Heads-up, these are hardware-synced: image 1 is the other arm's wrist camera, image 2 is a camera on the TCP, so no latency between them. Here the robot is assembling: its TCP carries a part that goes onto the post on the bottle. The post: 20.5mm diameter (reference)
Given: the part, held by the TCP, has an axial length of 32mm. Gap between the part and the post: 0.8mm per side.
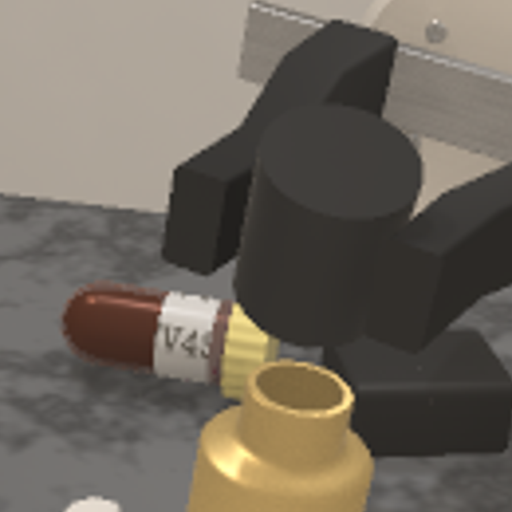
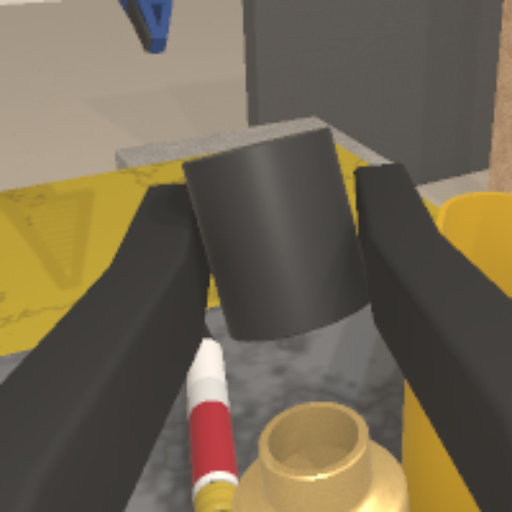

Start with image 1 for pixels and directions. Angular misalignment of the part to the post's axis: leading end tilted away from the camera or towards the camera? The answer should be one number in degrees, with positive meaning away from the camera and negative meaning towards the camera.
+21
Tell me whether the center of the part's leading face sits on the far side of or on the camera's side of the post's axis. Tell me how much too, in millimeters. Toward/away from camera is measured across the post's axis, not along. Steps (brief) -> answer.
Image 1: leading end at x=307, y=291, post at x=300, y=387
Image 2: leading end at x=302, y=314, post at x=313, y=436
Let g be the gap along the axis, d the offset away from image 1's camera, and s the offset to the right in image 1
s ≈ -2.3 mm
In image 1 it looks 16.8 mm out along the axis: 0.87 g + 0.49 d = 16.8
In image 2 it looks 21.3 mm out along the axis: 0.75 g - 0.64 d - 0.19 s = 21.3
Solving: g = 22.7 mm, d = -6.0 mm
So: Camera's side, 6.0 mm
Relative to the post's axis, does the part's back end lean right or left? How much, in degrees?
Right, 2°
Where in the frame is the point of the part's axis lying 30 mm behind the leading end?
x=340, y=166
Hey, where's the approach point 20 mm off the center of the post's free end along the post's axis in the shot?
x=320, y=293
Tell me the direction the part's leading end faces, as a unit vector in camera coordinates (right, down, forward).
[-0.16, 0.66, 0.73]
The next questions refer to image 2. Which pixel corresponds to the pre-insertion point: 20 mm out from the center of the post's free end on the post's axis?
x=303, y=348
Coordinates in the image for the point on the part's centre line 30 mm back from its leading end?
x=259, y=153
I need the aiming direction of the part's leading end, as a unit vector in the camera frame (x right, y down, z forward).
[0.23, 0.96, 0.13]
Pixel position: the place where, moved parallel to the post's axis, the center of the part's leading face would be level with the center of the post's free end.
x=313, y=413
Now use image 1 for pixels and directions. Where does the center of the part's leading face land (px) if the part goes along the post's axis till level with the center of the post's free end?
x=284, y=401
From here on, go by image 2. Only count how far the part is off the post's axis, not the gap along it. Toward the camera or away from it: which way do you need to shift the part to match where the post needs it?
Toward
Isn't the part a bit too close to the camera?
No
